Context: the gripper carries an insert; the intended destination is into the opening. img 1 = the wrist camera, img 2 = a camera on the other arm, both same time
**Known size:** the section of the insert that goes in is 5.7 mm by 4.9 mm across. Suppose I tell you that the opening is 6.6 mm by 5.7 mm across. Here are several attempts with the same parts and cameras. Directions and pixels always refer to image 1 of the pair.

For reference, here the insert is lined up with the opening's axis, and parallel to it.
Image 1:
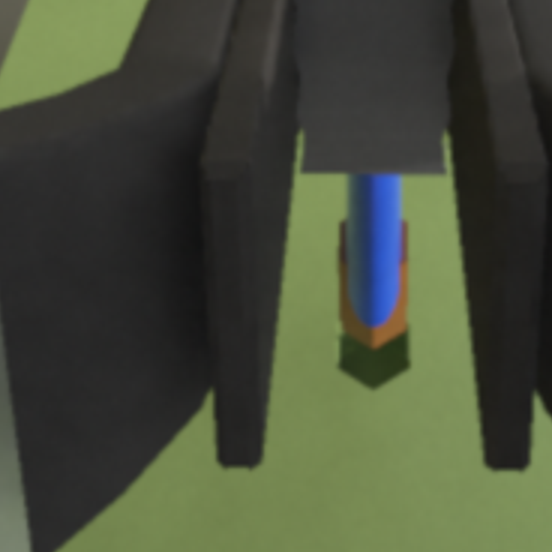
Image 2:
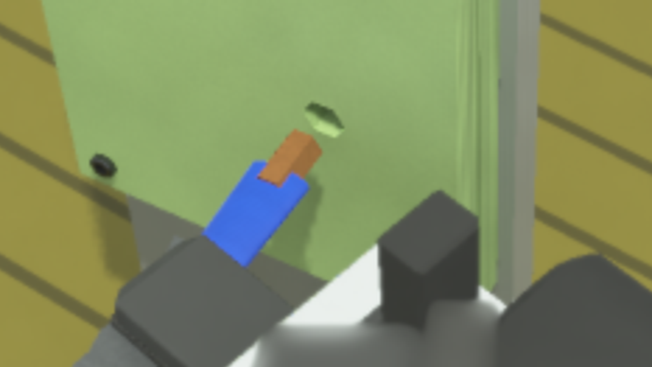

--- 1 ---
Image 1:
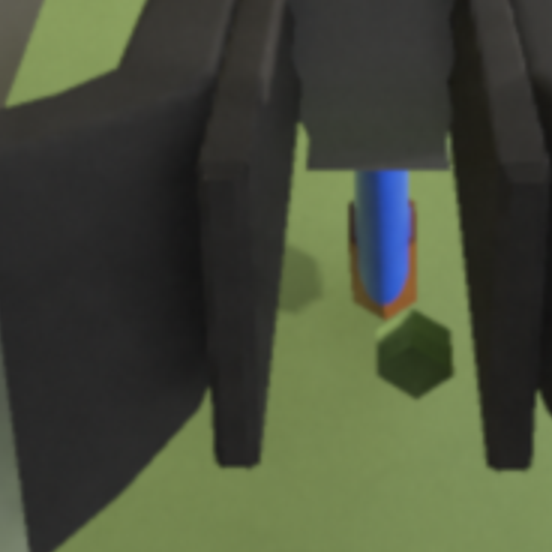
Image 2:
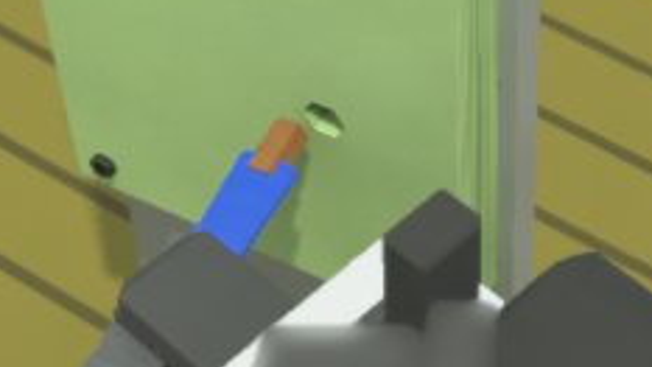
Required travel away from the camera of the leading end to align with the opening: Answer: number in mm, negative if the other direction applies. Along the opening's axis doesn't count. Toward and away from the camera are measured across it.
-3.8
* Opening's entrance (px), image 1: (414,352)
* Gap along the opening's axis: 2.3 mm

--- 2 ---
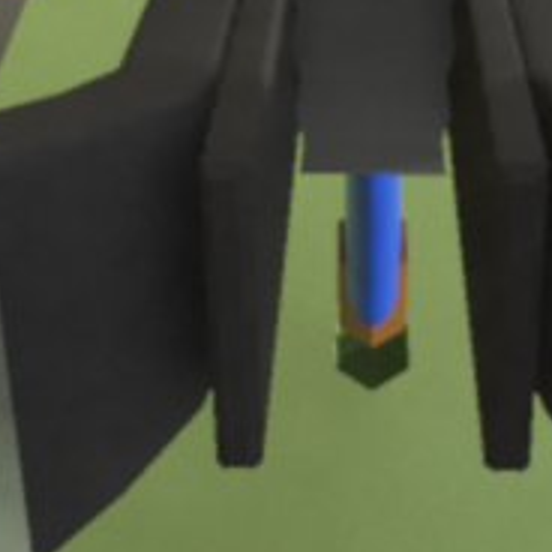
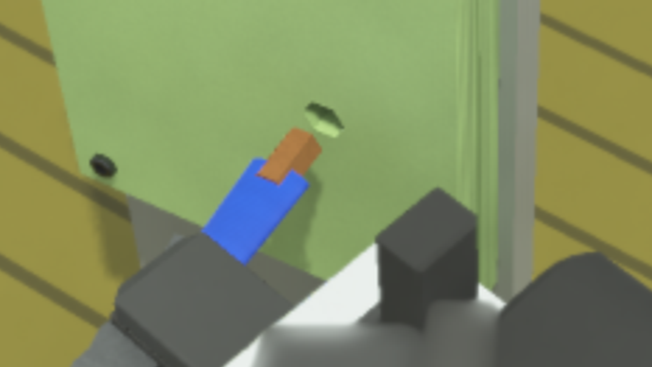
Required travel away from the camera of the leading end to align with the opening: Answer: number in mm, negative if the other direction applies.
-0.3
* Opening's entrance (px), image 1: (371,345)
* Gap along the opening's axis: 4.5 mm
